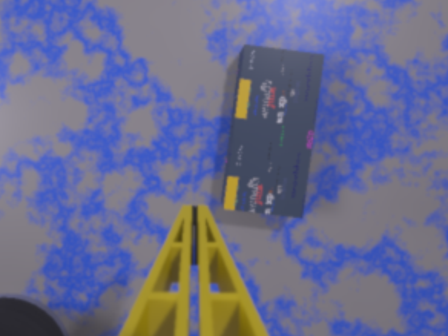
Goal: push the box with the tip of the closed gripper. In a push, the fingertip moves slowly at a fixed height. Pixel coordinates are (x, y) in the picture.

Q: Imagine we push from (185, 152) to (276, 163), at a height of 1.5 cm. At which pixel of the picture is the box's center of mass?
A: (269, 131)

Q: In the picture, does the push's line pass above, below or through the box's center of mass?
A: Below it

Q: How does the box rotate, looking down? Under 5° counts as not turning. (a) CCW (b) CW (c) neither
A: a
